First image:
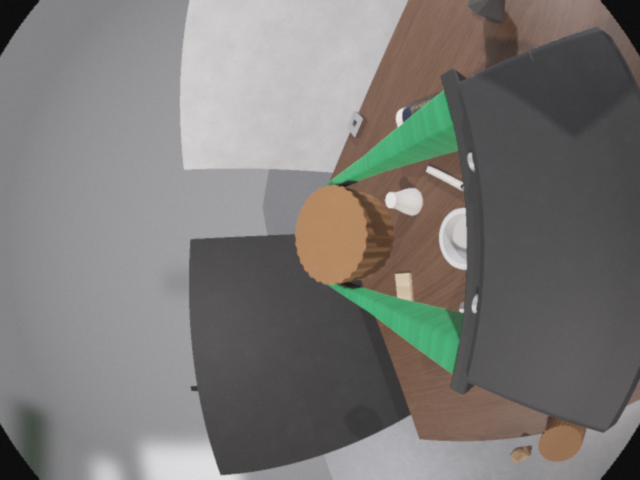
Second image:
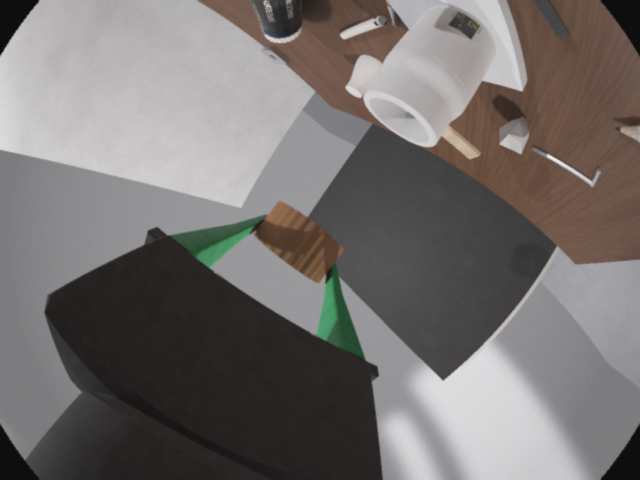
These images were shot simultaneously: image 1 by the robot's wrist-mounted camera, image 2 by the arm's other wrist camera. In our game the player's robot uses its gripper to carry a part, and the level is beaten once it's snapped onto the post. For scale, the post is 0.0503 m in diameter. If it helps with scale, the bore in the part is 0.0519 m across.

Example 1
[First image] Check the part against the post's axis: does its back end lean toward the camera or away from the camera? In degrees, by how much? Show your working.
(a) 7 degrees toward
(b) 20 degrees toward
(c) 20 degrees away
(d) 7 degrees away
Leading end at [356, 235]
20 mm back along its center line: [335, 234]
If it were straight, that would be at [329, 237]
The difference has a component of 5.1 px toward the camera
At about 0.73 px/mm, that's 5.1 / 0.73 = 7.0 mm
Its back end leans asin(7.0 / 20) = 20° that way, so its leading end points away from the camera
=> b

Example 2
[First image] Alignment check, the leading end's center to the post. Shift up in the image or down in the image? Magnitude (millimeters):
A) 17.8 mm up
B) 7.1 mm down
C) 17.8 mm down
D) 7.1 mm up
B

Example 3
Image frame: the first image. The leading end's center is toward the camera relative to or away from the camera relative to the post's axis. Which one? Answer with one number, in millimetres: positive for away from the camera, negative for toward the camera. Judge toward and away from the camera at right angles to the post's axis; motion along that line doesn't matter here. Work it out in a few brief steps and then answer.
The first image: leading end at [356, 235], post at [461, 238]
The second image: leading end at [310, 226], post at [398, 121]
Let g be the gap along the axis, d the offset away from the first image's camera, and s the offset downward in the first image
s ≈ -7.1 mm
In the first image it looks 67.5 mm out along the axis: 0.52 g + 0.85 d + 0.03 s = 67.5
In the second image it looks 91.3 mm out along the axis: 0.94 g + 0.34 d + 0.01 s = 91.3
Solving: g = 87.8 mm, d = 25.9 mm
=> 25.9
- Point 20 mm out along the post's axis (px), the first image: [448, 240]
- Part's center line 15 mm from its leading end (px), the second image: [297, 243]
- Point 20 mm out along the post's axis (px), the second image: [380, 147]
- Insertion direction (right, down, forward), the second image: [0.56, -0.79, -0.27]
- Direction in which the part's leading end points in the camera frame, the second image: [0.60, -0.80, 0.09]
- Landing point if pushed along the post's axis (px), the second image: [381, 124]
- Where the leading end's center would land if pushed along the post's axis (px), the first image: [437, 232]
